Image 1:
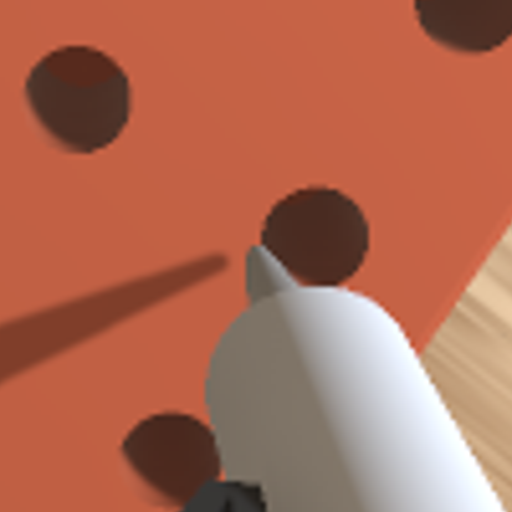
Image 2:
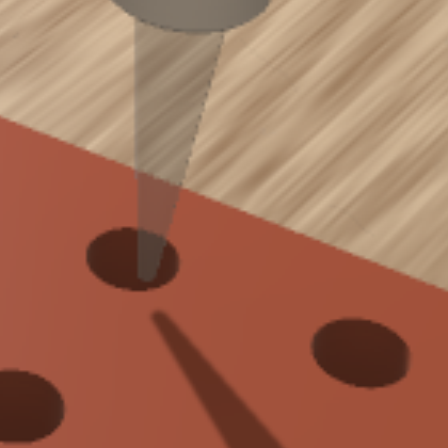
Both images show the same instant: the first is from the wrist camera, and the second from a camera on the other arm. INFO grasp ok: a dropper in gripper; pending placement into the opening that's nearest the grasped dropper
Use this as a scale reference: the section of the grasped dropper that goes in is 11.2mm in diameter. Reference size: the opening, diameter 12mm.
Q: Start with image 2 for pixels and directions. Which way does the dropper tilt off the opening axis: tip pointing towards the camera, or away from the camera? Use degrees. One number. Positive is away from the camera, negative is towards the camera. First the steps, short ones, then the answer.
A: Tip at (146, 275)
30 mm back along its center line: (173, 75)
If it were straight, that would be at (168, 83)
The difference has a component of 8.7 px away from the camera
At about 5.14 px/mm, that's 8.7 / 5.14 = 1.7 mm
Its back end leans asin(1.7 / 30) = 3° that way, so its tip points towards the camera
Final answer: -3
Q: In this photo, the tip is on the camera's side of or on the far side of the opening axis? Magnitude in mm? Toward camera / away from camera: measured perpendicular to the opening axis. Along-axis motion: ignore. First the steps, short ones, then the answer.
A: Image 2: tip at (146, 275), opening at (132, 258)
Image 1: tip at (257, 255), opening at (315, 239)
Let g be the gap along the axis, d the offset away from image 2's camera, and s the offset to the right in image 2
s ≈ 1.9 mm
In image 2 it looks -1.9 mm out along the axis: 0.75 g + 0.66 d = -1.9
In image 1 it looks -6.5 mm across the axis (right is positive): 0.88 d - 0.48 s = -6.5
Solving: g = 3.1 mm, d = -6.4 mm
Final answer: camera's side, 6.4 mm
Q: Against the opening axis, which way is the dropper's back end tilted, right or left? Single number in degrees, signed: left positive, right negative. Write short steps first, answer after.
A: Tip at (146, 275)
30 mm back along its center line: (173, 75)
If it were straight, that would be at (168, 83)
The difference has a component of 3.9 px right
At about 8.7 px/mm, that's 3.9 / 8.7 = 0.4 mm
Its back end leans asin(0.4 / 30) = 1° that way, so its tip points left
Final answer: -1
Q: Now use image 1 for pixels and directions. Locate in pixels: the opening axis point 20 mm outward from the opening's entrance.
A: (332, 288)
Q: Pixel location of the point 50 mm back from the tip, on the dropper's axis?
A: (322, 416)
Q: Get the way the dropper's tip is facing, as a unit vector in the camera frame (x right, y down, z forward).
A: [0.00, -0.35, 0.94]
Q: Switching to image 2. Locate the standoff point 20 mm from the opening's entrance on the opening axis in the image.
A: (146, 136)
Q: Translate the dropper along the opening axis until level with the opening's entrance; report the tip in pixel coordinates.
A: (144, 294)
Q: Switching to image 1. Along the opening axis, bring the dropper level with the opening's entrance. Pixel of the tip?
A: (255, 247)
